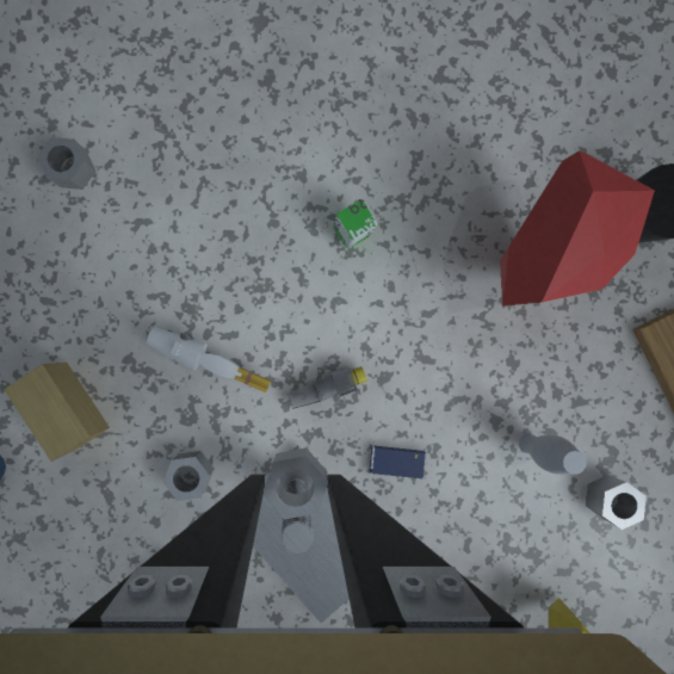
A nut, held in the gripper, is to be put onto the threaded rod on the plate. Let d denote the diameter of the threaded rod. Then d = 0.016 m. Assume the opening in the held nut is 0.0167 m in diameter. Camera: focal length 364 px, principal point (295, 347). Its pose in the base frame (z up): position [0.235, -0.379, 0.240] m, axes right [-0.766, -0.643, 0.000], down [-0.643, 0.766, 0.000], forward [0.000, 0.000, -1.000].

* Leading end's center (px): (296, 476)
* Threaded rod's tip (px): (297, 538)
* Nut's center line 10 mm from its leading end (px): (295, 484)
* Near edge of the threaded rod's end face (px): (297, 523)
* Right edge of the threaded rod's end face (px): (312, 537)
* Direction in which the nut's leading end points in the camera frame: [0.05, 0.01, 1.00]
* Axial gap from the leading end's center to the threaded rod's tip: 0.003 m
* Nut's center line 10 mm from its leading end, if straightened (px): (296, 484)
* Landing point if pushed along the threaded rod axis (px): (296, 474)
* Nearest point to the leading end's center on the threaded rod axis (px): (297, 541)
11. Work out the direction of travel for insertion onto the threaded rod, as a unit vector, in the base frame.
[0.00, 0.00, -1.00]
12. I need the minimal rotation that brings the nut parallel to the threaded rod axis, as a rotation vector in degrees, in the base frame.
[1, -2, 0]
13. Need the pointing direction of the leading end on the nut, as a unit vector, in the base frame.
[-0.04, -0.03, -1.00]
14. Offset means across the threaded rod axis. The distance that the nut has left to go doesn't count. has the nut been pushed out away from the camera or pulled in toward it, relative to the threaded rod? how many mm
pulled in toward the camera, 31 mm
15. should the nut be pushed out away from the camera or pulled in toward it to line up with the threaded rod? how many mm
pushed out away from the camera, 31 mm
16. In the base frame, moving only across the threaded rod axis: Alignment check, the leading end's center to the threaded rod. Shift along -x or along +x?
-x
